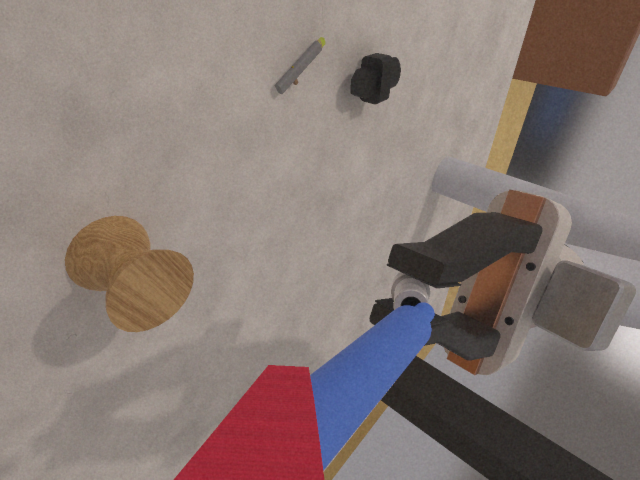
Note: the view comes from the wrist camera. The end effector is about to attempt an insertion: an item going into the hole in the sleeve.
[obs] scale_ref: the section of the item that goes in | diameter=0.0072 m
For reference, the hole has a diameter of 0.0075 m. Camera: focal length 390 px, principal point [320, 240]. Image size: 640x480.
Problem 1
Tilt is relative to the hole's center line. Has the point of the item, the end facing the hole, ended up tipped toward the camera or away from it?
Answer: Away from it
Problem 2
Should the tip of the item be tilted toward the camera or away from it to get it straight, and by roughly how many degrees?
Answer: Toward the camera, 4°
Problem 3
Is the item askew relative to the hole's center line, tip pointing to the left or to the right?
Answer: right
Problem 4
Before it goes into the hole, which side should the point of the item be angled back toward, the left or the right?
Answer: It should be angled back toward the left.
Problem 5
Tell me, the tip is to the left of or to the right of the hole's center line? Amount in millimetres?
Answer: right, 4.4 mm
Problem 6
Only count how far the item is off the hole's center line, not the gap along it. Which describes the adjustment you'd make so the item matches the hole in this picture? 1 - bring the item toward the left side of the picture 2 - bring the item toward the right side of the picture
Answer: 1
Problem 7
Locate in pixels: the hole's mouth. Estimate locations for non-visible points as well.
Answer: [411, 306]
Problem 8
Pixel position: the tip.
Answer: [424, 312]
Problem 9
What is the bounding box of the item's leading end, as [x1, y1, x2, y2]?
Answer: [414, 302, 434, 322]
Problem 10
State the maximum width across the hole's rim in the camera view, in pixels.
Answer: 21 px
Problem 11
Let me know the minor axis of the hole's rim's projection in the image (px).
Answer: 19 px
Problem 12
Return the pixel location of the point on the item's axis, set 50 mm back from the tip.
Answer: [367, 367]
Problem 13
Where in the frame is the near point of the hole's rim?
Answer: [410, 296]
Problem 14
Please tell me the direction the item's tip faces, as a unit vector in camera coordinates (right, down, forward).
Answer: [0.50, -0.11, 0.86]
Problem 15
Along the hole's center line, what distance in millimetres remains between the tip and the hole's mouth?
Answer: 6.7 mm
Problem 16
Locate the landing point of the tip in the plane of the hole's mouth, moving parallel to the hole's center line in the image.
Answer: [423, 306]
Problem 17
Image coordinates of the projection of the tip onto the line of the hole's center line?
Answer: [411, 312]
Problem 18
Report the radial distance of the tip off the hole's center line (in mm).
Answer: 4.4 mm
